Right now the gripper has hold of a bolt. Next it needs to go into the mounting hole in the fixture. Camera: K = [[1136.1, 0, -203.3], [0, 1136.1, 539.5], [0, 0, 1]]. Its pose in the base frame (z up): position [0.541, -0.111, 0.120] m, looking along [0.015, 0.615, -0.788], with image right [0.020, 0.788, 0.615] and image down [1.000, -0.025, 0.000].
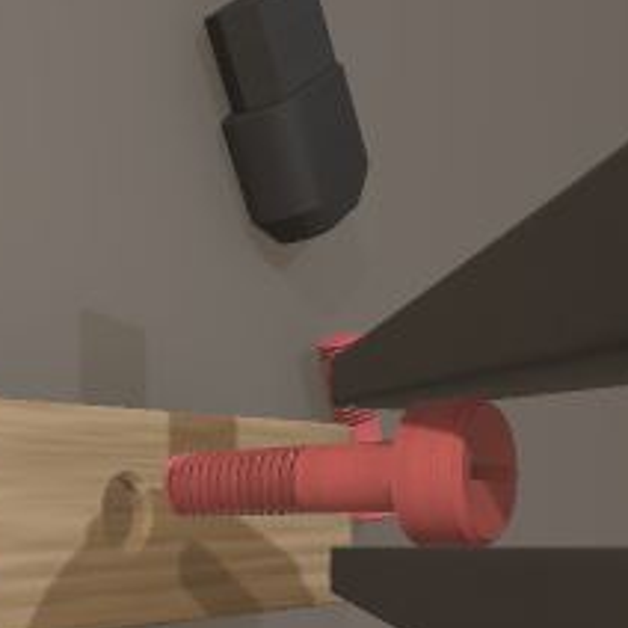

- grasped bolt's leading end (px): (180,485)
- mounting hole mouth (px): (127,512)
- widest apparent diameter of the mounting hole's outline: 70 px
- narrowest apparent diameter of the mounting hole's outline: 43 px
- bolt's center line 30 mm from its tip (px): (433,474)
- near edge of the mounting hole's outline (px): (106,513)
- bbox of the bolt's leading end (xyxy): [162, 454, 197, 515]
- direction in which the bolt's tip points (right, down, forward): [-0.62, 0.00, 0.79]
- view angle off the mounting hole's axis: 54°
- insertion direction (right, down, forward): [-0.62, 0.00, 0.79]
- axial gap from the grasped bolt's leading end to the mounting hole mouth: 10 mm
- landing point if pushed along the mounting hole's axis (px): (116,488)
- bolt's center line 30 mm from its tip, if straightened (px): (433,474)
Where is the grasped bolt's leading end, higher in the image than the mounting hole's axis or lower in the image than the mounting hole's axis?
higher
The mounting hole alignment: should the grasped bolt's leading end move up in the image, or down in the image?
down
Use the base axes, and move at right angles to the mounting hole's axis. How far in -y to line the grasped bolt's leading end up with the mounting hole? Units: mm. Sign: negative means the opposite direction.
-2
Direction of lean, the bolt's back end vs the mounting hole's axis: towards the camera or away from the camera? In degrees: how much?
0°
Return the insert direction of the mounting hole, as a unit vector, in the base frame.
[0.00, 0.00, -1.00]
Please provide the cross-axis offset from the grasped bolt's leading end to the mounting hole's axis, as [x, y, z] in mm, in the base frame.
[3.3, 2.5, 0.0]
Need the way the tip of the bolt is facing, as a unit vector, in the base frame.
[0.00, 0.00, -1.00]
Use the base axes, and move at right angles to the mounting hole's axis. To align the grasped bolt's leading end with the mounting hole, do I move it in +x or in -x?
+x
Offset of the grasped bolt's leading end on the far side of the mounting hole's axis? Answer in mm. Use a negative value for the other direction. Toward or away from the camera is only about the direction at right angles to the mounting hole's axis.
-2
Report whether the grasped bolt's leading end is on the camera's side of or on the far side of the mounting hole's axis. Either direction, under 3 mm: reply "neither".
neither
